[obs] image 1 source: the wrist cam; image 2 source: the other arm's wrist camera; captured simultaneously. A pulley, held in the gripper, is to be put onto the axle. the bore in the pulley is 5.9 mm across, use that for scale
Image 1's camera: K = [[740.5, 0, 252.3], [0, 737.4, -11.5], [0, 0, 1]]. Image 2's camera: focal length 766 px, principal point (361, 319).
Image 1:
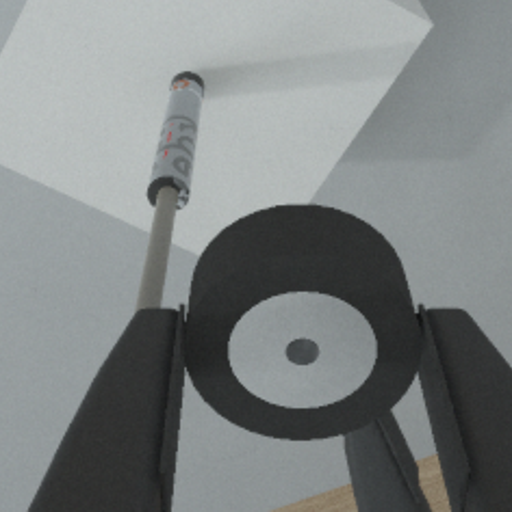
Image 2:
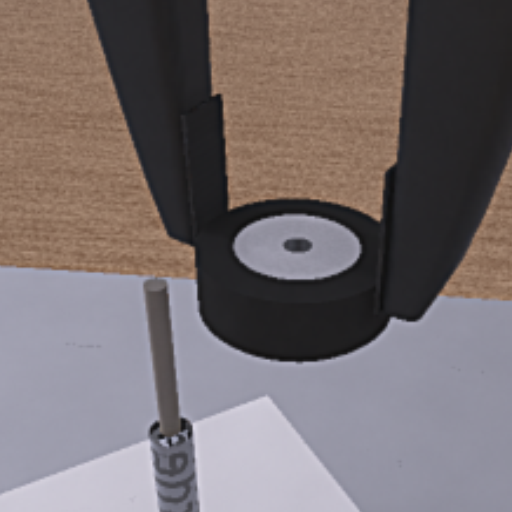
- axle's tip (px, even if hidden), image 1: (144, 329)
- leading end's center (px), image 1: (298, 292)
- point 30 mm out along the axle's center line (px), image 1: (117, 475)
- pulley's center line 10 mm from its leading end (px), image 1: (301, 332)
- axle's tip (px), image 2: (155, 284)
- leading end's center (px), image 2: (296, 303)
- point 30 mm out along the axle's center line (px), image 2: (141, 156)
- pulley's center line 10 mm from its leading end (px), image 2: (297, 263)
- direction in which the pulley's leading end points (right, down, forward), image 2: [-0.07, 0.81, 0.59]
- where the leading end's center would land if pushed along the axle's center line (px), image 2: (296, 306)
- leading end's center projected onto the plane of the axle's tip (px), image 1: (298, 290)
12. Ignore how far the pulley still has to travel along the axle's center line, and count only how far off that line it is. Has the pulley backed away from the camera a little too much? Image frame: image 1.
No
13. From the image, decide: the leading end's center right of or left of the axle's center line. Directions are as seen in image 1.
right
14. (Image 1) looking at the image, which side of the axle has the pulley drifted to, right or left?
right
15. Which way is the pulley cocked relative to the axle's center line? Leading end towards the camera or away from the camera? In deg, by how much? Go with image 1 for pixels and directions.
0°
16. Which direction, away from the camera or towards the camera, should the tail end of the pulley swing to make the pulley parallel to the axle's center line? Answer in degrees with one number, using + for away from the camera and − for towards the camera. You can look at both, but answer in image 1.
0
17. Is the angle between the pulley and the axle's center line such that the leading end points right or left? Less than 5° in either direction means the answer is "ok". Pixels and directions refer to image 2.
ok
